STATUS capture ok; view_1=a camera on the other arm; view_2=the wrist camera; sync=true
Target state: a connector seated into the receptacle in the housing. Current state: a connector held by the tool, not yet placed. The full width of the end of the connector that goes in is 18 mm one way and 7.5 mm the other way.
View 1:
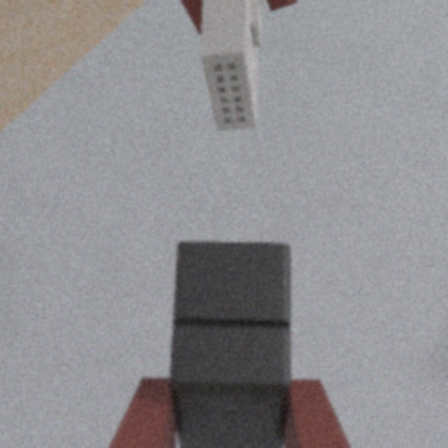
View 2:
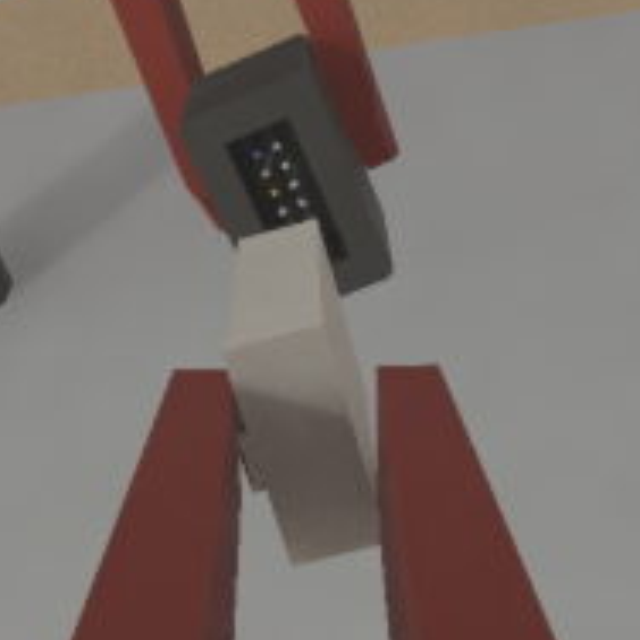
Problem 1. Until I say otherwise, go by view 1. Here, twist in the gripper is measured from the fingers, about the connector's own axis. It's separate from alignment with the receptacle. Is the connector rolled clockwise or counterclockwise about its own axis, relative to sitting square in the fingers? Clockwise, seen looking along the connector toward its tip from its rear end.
Counterclockwise
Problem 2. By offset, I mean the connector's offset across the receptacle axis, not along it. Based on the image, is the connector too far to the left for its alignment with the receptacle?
Yes
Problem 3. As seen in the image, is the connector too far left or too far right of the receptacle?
Too far left
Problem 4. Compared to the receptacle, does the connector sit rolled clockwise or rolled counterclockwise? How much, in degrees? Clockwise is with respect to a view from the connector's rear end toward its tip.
Clockwise, 7.7°
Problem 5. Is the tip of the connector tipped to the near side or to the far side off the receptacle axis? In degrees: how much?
0.0°
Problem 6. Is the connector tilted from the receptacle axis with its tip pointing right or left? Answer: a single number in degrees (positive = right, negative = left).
0.0
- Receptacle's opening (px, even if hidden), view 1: (234, 292)
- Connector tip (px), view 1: (229, 94)
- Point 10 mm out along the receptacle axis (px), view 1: (235, 239)
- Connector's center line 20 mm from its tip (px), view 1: (232, 12)
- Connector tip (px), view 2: (303, 316)
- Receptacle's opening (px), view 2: (288, 201)
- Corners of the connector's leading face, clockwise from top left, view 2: (238, 239), (316, 218), (366, 390), (291, 409)
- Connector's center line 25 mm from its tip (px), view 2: (306, 425)
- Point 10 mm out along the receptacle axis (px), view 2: (288, 227)
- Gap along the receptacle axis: 40.8 mm
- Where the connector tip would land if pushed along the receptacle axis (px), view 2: (300, 195)
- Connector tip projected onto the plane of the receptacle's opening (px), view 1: (223, 291)
